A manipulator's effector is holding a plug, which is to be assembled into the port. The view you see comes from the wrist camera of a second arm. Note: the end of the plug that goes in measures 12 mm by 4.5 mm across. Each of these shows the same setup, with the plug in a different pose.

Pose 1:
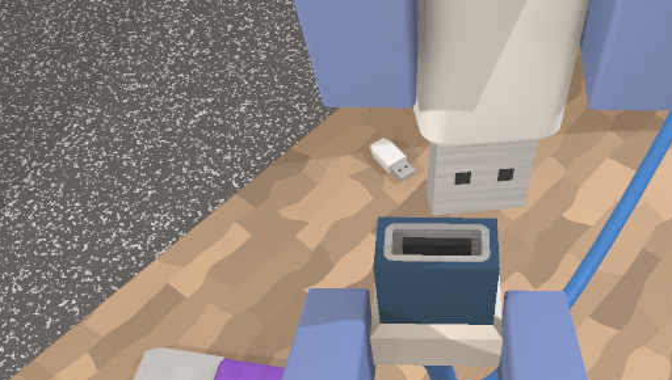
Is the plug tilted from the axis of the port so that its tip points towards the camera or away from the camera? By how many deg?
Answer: Towards, 4°
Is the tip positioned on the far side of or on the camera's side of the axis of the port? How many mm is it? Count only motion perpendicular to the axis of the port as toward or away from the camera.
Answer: Far side, 0.4 mm
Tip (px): (475, 200)
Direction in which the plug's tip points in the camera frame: [-0.06, 0.64, 0.76]

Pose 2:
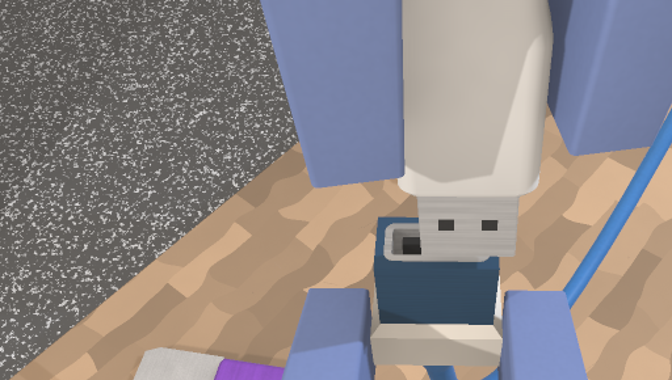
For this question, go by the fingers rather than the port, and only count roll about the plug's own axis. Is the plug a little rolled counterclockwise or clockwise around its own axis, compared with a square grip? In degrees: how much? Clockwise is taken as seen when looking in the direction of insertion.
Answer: Clockwise, 14°
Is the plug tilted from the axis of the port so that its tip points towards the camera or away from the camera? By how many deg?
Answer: Towards, 3°
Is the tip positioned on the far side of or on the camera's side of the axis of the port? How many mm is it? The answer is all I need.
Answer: Camera's side, 3.1 mm
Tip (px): (468, 245)
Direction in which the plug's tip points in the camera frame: [0.03, 0.63, 0.78]

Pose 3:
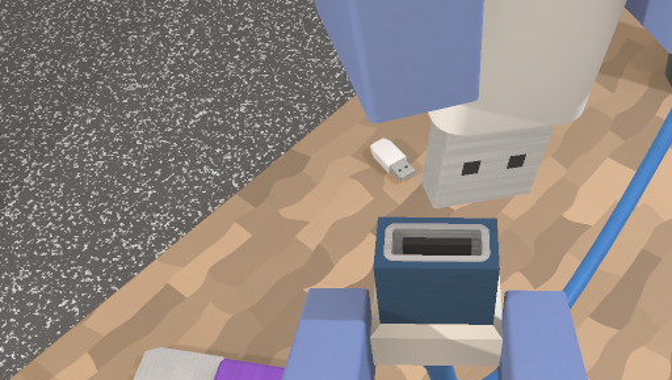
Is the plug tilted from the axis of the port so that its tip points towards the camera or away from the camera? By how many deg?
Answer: 0°
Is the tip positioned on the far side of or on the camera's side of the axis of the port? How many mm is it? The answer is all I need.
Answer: Camera's side, 5.1 mm
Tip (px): (475, 188)
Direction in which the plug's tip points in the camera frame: [-0.15, 0.57, 0.81]

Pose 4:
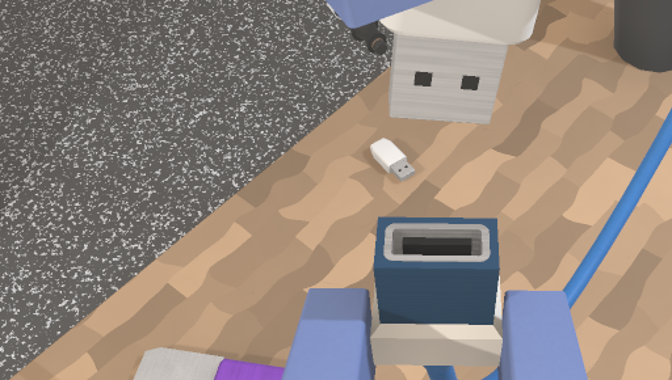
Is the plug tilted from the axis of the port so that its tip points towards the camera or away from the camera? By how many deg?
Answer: 0°
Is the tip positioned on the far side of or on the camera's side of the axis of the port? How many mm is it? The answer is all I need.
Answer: Far side, 5.2 mm
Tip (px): (438, 110)
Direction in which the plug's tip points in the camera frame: [-0.14, 0.58, 0.80]

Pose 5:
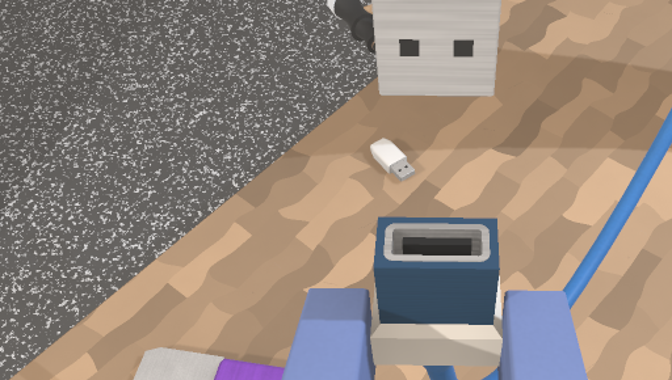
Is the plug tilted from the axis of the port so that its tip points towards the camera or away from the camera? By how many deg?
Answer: 0°
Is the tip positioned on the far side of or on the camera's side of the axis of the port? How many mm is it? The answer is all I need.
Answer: 0.0 mm
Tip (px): (436, 84)
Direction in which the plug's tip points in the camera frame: [0.00, 0.59, 0.81]

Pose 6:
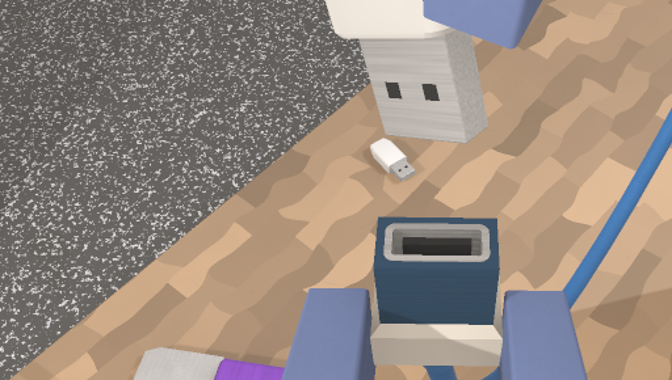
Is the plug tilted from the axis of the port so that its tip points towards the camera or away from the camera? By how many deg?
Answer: Towards, 17°
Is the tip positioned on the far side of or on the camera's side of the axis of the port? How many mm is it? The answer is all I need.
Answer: Far side, 0.1 mm
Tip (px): (435, 131)
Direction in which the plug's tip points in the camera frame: [0.22, 0.77, 0.59]

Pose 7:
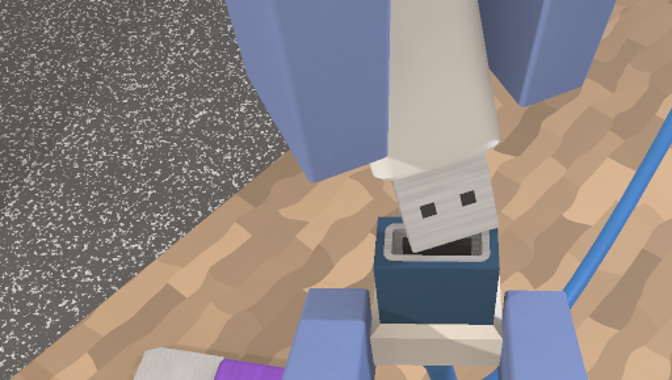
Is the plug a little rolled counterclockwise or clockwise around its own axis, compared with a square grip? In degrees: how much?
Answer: Clockwise, 16°
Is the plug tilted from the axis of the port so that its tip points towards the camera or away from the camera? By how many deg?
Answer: Towards, 15°
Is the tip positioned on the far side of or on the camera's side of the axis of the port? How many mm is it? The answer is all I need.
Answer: Far side, 0.1 mm
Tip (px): (453, 233)
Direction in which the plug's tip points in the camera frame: [0.21, 0.76, 0.62]

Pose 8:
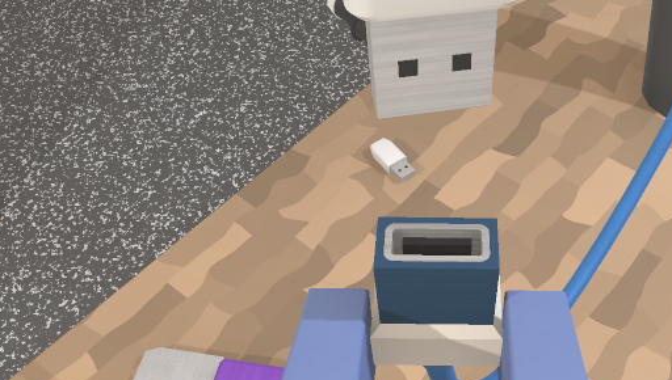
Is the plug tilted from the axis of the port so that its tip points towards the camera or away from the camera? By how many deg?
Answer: 0°
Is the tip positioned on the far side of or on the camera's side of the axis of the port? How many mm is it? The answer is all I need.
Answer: Camera's side, 1.8 mm
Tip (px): (431, 100)
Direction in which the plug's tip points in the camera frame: [0.00, 0.59, 0.81]
